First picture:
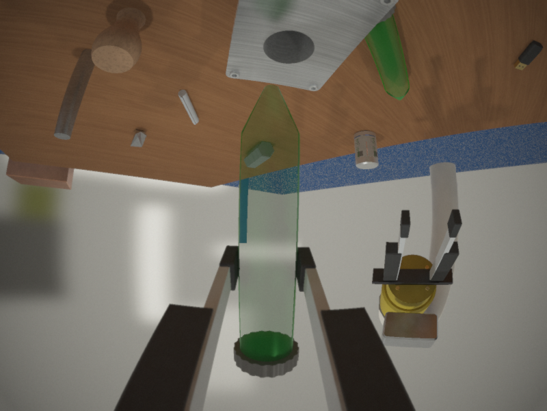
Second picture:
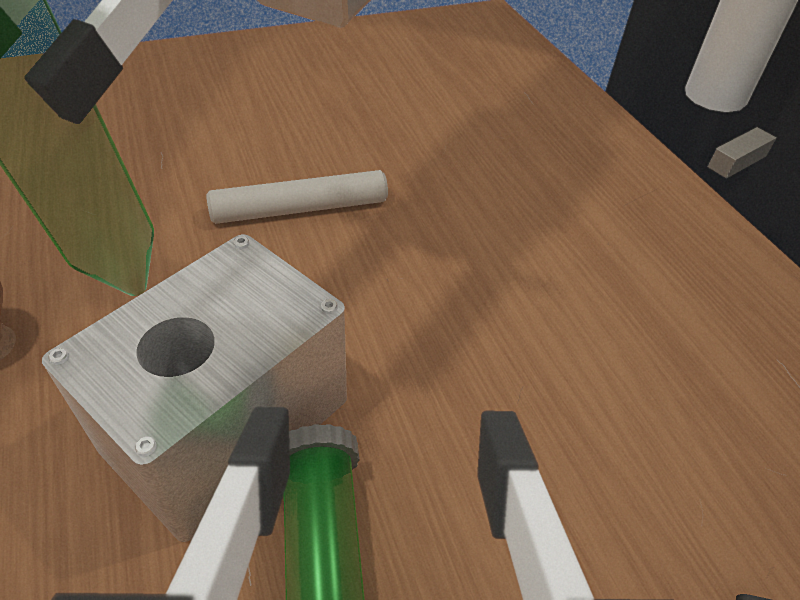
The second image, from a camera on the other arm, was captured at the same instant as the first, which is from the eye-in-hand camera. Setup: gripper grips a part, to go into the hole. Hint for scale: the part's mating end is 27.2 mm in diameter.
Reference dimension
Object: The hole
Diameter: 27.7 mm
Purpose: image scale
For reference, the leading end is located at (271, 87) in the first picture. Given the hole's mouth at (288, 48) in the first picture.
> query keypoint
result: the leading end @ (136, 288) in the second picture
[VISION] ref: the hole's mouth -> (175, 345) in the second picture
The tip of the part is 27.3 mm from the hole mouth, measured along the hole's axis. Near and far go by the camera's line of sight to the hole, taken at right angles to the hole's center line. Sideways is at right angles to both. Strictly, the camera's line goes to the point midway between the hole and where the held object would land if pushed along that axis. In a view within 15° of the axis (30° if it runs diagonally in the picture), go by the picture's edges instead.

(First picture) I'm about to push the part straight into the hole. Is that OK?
Not yet. Tilt the part's rear end 7° toward the camera, pivoting on its leading end. Move the part 9 mm right and 1 mm toward the camera. Then push it straight in.
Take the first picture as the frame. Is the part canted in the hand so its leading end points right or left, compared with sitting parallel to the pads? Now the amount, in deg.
0°
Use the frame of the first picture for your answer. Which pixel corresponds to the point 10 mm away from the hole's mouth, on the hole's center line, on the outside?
(289, 61)
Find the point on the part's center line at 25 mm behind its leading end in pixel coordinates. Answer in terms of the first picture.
(270, 135)
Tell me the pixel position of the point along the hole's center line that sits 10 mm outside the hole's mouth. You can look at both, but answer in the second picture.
(169, 328)
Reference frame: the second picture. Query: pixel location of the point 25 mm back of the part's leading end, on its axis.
(108, 238)
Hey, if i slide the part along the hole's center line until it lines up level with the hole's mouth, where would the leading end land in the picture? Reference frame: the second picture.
(155, 338)
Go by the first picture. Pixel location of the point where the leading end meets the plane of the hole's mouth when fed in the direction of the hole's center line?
(272, 48)
